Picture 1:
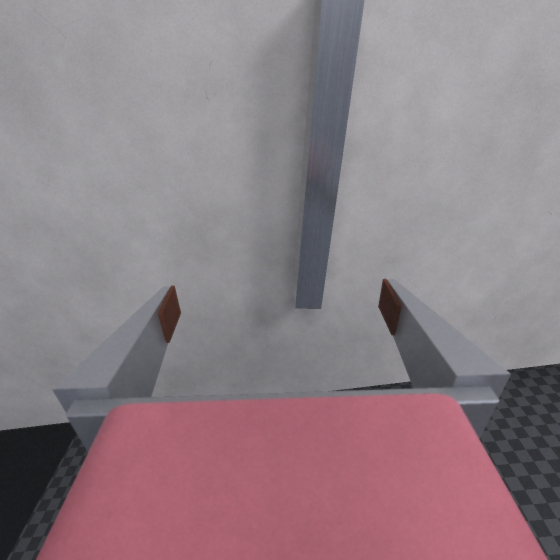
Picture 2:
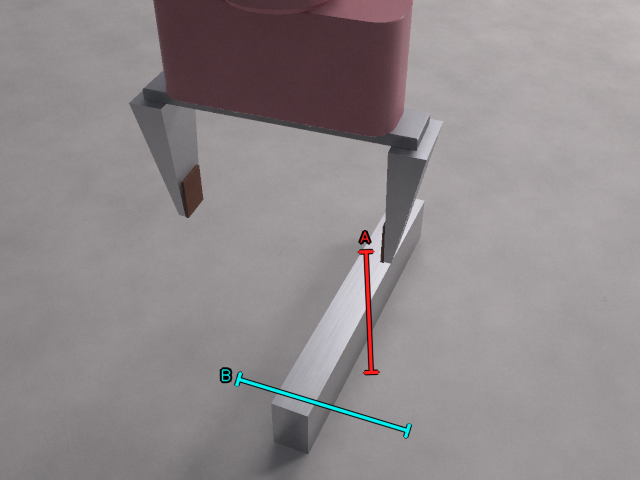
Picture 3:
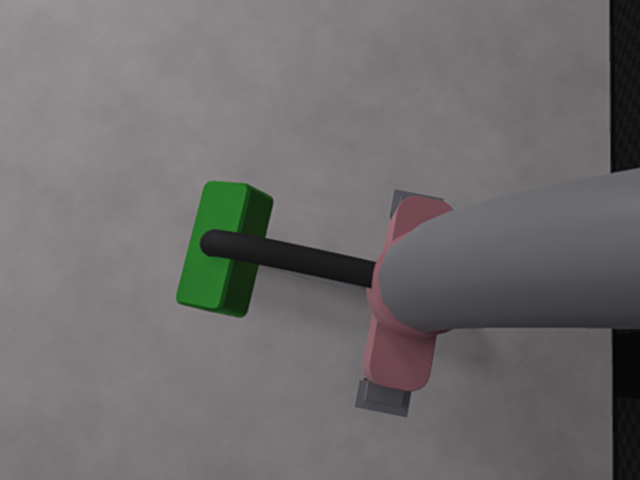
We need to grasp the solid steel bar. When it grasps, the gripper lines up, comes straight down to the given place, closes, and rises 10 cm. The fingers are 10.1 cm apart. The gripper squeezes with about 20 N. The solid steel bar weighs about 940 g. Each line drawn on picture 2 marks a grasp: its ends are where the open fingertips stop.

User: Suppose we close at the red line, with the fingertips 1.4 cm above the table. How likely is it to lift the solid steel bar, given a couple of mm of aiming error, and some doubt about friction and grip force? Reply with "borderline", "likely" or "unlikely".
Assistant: unlikely
